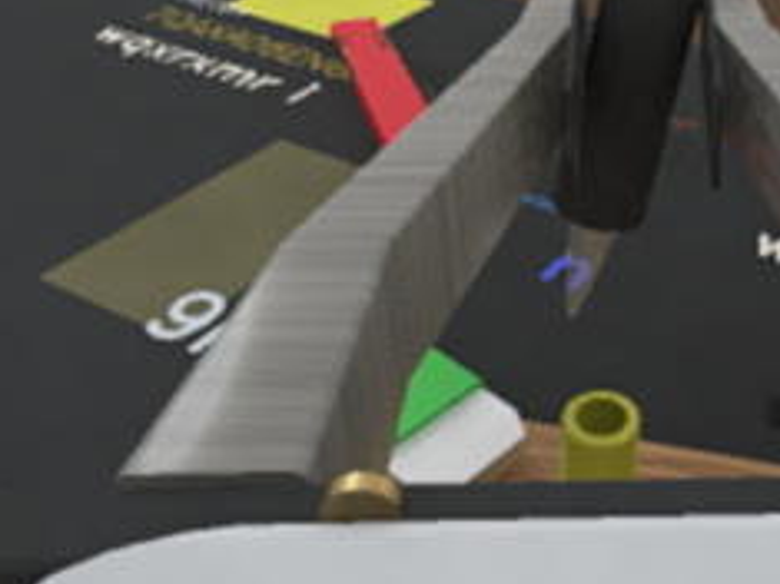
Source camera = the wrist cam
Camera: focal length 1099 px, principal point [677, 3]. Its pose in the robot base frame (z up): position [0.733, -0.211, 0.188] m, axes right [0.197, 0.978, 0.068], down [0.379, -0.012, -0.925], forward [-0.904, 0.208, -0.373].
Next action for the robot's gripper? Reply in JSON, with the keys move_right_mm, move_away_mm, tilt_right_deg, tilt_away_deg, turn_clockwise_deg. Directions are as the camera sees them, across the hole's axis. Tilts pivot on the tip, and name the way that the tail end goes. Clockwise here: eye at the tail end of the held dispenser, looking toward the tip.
{"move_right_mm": 5.2, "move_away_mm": 0.2, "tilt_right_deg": -11, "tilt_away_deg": -11, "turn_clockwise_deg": 0}

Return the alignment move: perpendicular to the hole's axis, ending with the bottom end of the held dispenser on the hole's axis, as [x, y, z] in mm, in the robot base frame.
[0.6, 5.2, 0.0]

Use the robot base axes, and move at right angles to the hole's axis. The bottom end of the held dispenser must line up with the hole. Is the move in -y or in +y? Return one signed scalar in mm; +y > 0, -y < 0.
5.2

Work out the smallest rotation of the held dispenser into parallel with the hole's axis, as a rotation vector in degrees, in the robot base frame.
[12, 9, 0]

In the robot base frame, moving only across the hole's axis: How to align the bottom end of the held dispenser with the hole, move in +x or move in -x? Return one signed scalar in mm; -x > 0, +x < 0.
-0.6

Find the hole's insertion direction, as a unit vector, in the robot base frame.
[0.00, 0.00, -1.00]
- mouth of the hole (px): [601, 416]
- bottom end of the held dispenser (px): [571, 314]
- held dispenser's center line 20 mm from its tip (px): [603, 187]
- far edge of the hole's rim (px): [602, 397]
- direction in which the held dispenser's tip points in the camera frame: [-0.25, 0.95, 0.18]
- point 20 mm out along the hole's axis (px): [607, 309]
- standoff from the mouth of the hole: 19.0 mm
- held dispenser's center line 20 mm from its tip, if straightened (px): [575, 196]
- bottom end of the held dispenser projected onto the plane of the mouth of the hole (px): [567, 416]
